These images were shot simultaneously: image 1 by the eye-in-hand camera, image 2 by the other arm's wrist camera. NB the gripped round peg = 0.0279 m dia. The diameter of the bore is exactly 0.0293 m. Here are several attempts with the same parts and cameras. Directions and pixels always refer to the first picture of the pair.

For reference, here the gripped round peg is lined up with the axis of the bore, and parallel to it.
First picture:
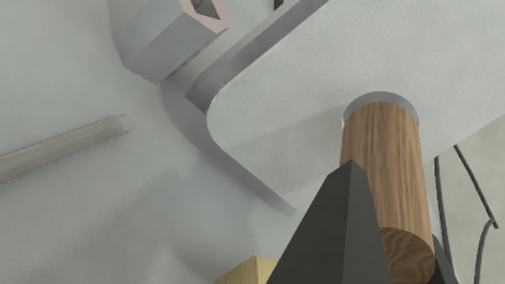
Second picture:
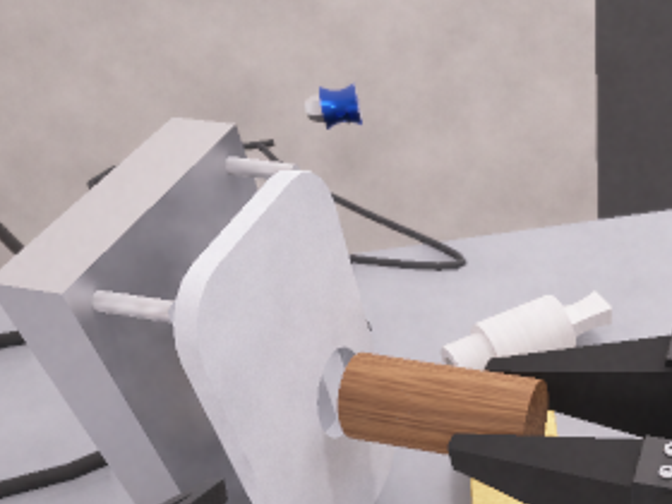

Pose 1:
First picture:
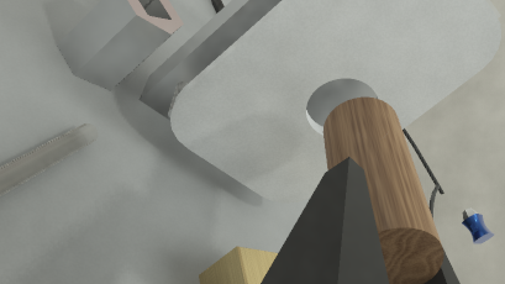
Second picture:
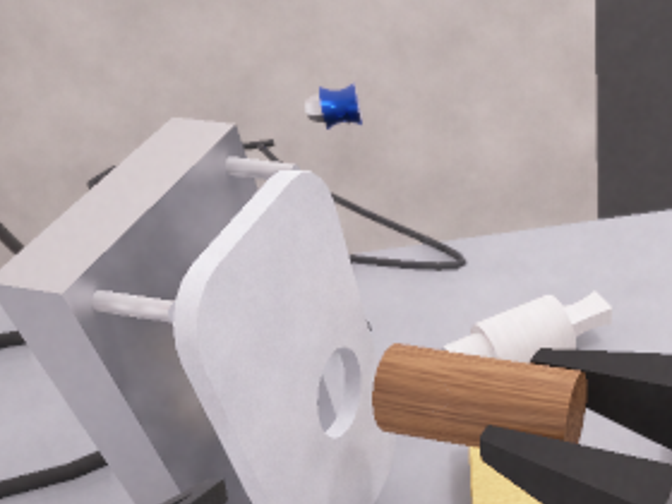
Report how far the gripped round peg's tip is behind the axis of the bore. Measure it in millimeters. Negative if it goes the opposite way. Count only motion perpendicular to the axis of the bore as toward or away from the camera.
-4
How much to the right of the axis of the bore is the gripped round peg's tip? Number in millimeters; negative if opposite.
5
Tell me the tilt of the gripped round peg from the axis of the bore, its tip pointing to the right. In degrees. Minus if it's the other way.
0
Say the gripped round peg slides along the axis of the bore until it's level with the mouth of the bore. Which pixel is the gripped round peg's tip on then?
(354, 99)
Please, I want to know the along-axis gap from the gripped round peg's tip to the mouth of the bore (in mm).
19 mm

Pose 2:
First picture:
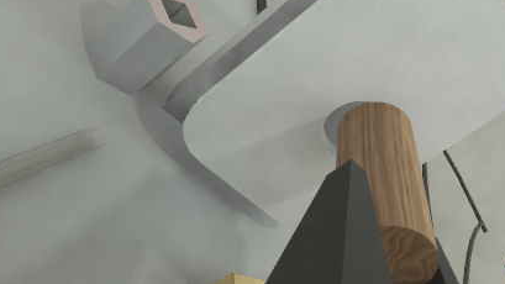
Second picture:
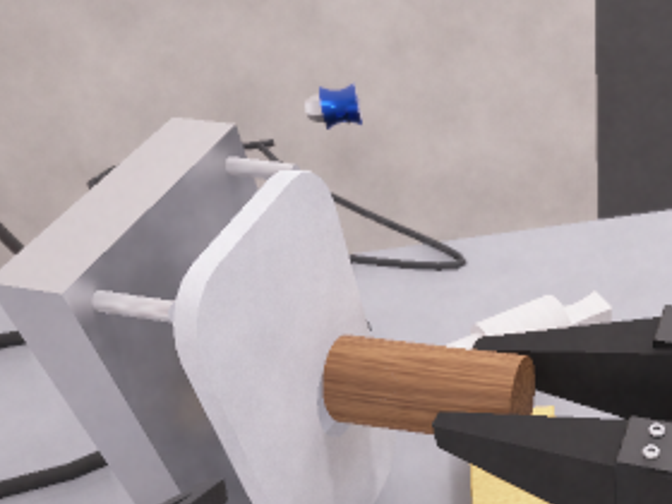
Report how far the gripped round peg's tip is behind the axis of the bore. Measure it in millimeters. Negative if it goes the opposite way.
-1
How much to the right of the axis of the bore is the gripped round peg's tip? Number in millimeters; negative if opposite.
5
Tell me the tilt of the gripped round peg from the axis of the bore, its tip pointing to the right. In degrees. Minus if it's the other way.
-2
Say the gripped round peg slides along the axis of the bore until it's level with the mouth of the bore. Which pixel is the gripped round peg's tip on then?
(374, 131)
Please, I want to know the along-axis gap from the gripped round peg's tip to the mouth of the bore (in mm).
2 mm

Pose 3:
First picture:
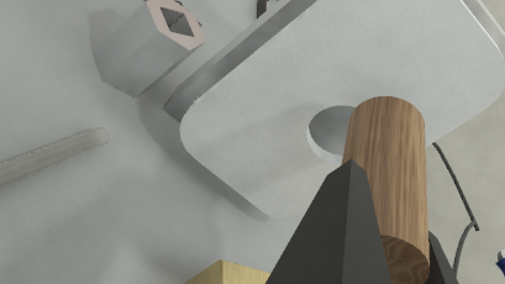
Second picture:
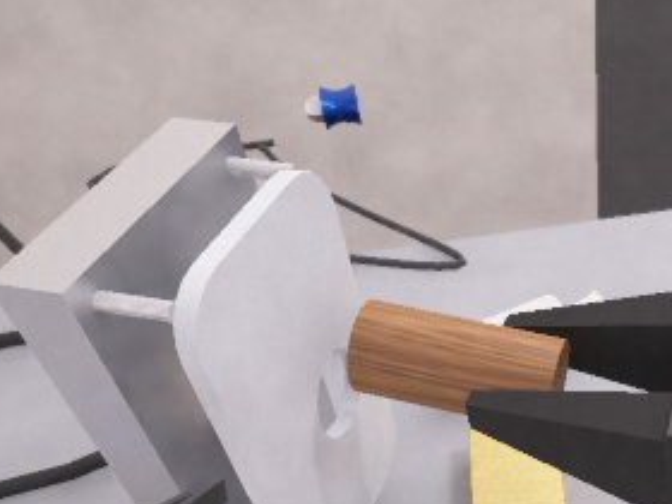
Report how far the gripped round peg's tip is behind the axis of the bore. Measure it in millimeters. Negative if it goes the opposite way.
-15
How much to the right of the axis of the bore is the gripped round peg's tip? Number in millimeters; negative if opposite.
16
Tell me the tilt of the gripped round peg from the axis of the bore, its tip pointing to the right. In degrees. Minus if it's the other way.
3
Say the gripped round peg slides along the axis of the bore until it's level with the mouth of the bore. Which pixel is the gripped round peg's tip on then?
(385, 106)
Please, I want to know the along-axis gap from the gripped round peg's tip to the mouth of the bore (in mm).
14 mm

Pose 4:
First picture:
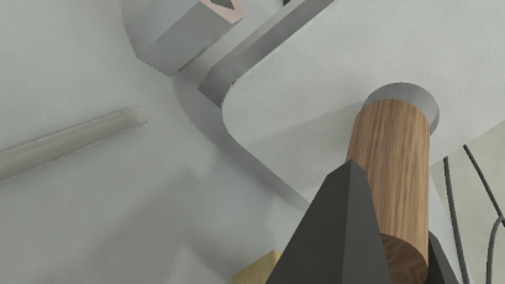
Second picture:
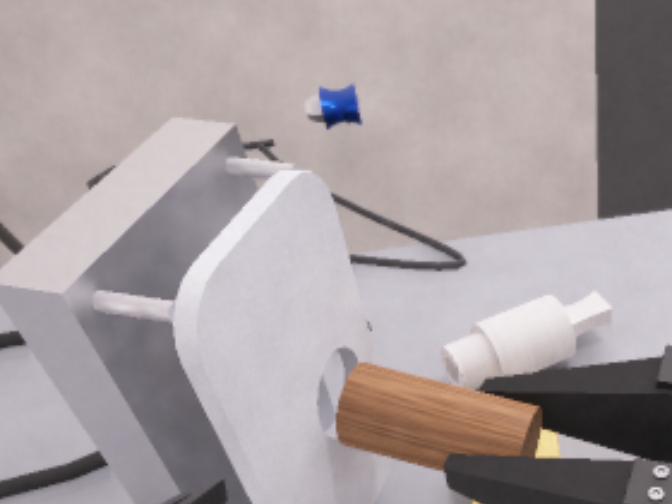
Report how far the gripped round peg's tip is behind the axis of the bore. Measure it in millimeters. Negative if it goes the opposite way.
3
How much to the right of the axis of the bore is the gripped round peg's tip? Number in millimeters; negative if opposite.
-4
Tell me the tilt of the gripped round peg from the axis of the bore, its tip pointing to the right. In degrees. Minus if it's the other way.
6
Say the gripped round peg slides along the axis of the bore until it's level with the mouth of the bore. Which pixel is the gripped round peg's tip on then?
(391, 123)
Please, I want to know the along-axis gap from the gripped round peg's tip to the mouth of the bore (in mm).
4 mm
